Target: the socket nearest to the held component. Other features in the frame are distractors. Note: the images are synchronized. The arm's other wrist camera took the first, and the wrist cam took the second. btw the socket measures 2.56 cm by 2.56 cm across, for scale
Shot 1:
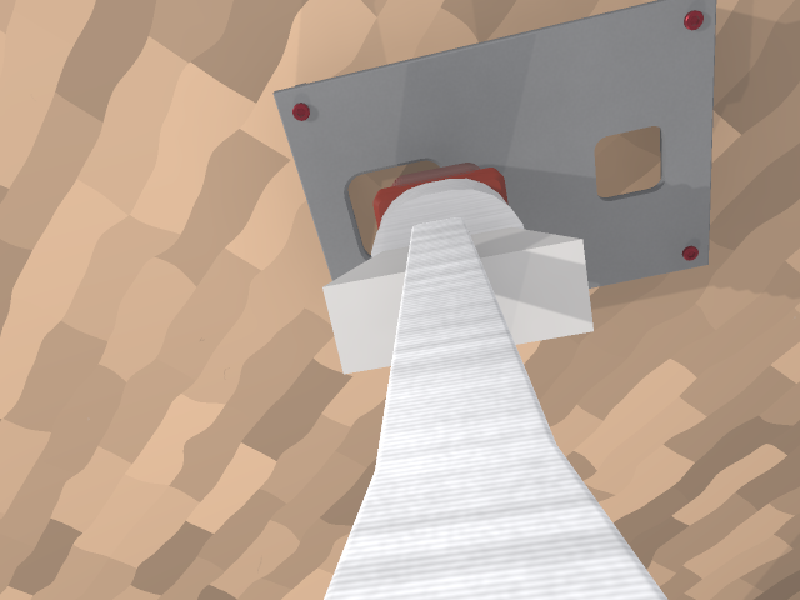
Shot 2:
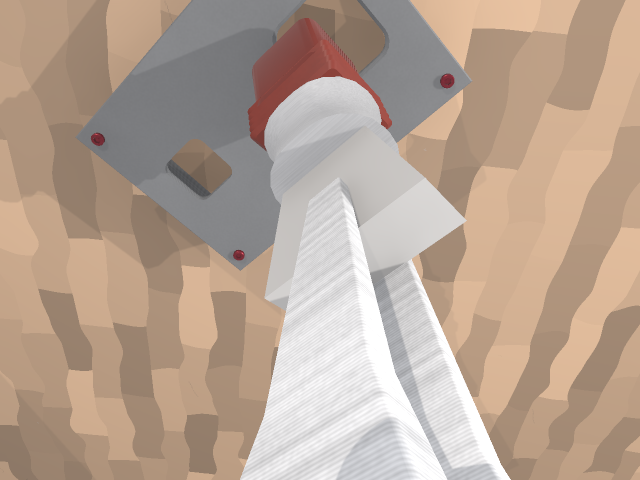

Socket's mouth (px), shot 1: (402, 214)
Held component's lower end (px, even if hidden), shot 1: (442, 214)
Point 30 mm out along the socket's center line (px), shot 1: (406, 267)
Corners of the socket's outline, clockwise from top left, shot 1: (343, 179), (440, 158), (458, 246), (367, 265)
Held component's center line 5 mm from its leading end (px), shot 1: (443, 217)
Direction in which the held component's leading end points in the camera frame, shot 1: [0.03, -0.29, 0.96]
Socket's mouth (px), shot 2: (330, 42)
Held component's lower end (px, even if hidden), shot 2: (303, 69)
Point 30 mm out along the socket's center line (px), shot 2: (330, 68)
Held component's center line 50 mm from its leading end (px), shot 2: (333, 166)
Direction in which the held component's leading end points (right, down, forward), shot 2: [-0.15, -0.67, 0.73]
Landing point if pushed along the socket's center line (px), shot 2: (304, 65)
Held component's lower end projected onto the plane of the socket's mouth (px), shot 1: (441, 207)

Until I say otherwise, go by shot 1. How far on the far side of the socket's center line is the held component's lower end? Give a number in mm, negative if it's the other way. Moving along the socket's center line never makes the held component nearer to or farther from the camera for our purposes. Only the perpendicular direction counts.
-0.3

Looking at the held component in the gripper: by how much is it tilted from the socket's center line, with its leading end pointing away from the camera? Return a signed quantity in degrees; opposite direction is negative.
14

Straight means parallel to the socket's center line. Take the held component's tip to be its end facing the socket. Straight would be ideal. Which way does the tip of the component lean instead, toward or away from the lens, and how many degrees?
Away from the lens, 14°

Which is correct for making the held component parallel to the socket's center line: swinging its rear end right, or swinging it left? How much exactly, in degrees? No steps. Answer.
Right, 1 degree

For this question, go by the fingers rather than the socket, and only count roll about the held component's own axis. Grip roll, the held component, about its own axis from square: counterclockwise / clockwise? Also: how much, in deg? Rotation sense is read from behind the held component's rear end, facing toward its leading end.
0 degrees

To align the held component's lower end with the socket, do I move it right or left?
Left
